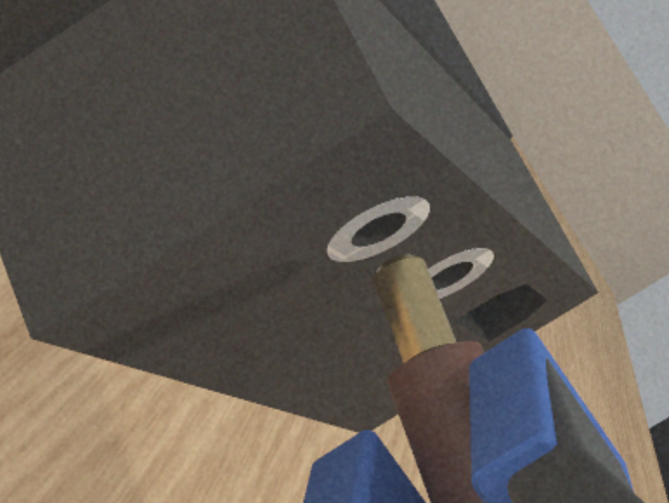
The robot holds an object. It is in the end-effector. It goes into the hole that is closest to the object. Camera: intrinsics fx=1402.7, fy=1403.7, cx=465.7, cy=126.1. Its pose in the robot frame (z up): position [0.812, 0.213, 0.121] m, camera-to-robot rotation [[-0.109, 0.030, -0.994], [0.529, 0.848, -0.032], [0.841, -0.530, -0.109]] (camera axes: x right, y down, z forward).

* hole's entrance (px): (378, 229)
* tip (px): (396, 263)
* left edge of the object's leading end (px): (378, 270)
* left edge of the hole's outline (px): (351, 243)
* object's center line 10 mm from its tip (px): (430, 354)
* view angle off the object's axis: 70 degrees
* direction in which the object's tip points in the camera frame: [-0.36, -0.84, 0.41]
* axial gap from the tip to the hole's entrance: 0.004 m
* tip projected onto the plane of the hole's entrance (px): (378, 229)
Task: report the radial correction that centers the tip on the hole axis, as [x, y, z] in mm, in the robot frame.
[0.0, 0.0, 0.0]
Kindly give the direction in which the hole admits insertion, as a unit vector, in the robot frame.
[-0.39, -0.92, 0.00]
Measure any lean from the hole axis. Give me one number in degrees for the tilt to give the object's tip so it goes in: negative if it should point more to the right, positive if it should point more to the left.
+6°
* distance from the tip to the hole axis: 0.000 m
